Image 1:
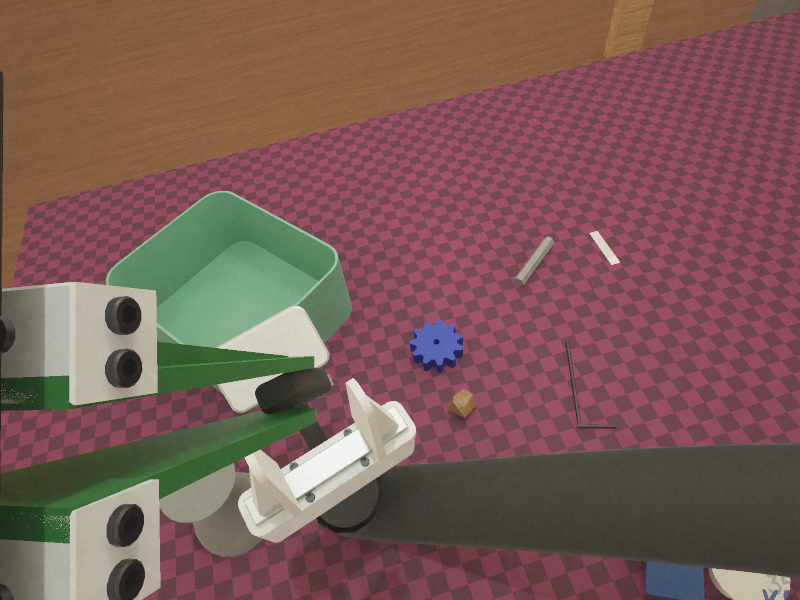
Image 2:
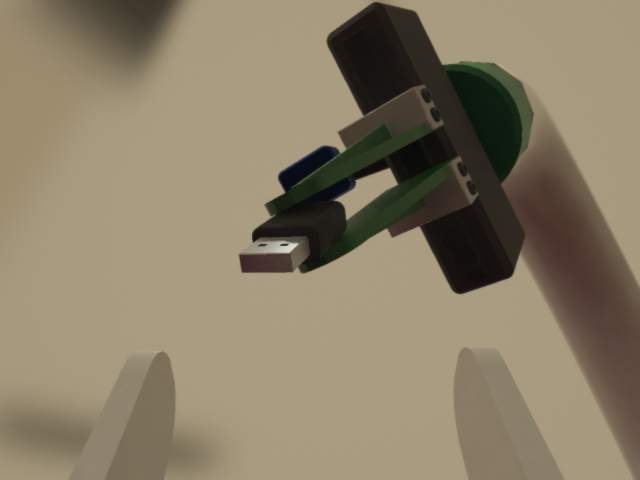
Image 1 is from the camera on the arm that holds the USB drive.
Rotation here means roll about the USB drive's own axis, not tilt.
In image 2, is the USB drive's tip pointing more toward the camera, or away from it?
toward
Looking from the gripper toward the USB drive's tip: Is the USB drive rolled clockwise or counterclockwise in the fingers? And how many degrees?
23.2° counterclockwise
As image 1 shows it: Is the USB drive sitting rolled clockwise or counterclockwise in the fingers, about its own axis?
counterclockwise
